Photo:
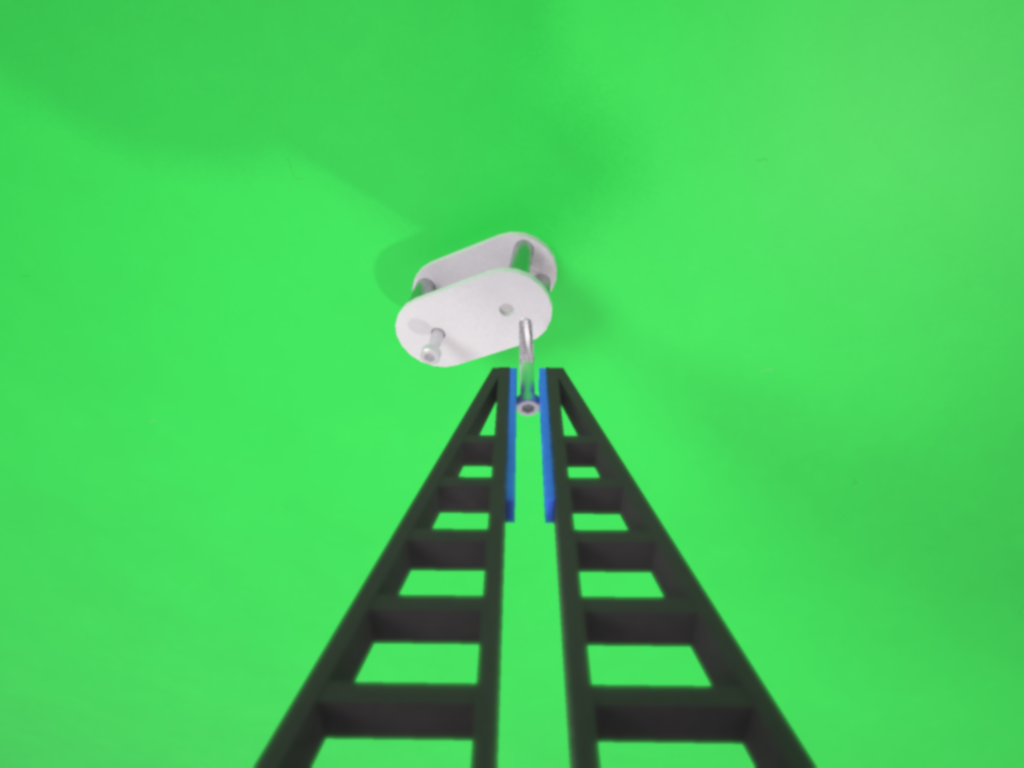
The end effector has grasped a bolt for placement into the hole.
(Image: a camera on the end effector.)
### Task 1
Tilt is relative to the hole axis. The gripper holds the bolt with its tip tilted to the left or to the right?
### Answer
The tip is tilted to the left.

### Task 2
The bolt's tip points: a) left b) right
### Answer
a

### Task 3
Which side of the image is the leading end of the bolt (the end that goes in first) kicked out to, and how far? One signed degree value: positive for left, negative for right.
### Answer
7.7°

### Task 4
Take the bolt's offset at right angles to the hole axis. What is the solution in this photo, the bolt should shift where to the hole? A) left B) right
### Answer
A

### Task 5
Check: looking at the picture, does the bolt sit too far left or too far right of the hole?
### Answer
Too far right

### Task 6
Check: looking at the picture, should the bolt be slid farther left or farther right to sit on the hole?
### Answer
Farther left

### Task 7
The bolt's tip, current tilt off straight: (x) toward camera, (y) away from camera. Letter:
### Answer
x

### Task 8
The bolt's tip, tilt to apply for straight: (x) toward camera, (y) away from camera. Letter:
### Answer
y

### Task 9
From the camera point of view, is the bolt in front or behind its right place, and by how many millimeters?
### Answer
In front, 2.4 mm

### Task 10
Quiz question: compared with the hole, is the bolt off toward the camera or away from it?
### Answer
Toward it
